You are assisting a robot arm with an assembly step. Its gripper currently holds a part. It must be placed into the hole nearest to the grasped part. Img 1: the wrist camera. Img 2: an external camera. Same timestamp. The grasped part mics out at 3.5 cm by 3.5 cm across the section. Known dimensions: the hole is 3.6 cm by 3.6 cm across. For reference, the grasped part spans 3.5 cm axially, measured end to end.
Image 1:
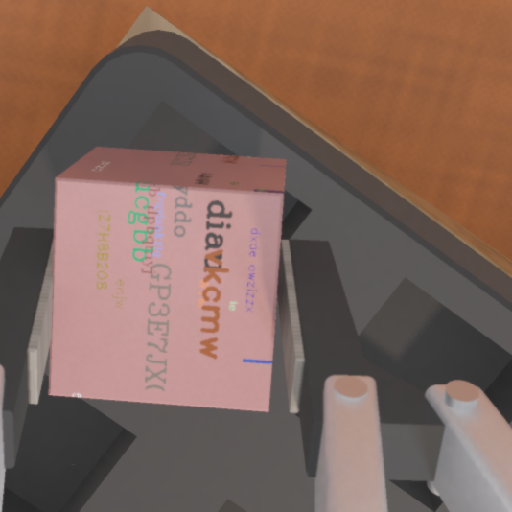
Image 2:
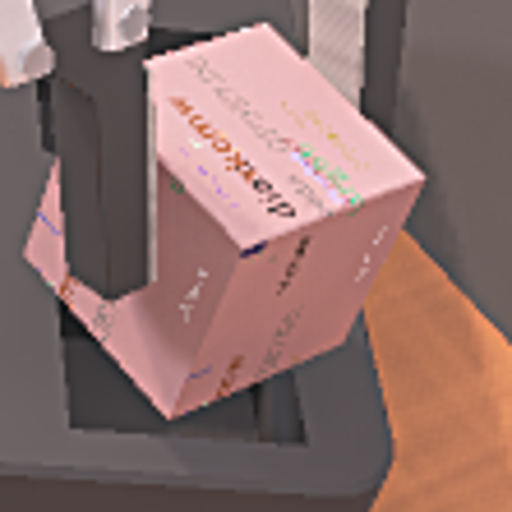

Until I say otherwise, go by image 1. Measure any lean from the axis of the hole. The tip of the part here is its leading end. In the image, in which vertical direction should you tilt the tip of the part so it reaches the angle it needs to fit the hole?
Up

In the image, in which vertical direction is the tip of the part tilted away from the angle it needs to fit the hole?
Down

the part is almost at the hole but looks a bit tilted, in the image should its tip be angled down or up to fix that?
its tip should be angled up.

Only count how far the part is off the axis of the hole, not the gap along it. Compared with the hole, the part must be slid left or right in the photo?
Left

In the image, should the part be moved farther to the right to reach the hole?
No

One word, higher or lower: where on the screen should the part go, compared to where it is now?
higher

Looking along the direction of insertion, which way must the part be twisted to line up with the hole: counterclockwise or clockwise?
clockwise

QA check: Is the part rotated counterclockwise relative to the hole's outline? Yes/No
Yes

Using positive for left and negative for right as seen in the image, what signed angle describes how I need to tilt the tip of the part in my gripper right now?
3°

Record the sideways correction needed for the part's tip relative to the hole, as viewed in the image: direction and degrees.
Left, 3°
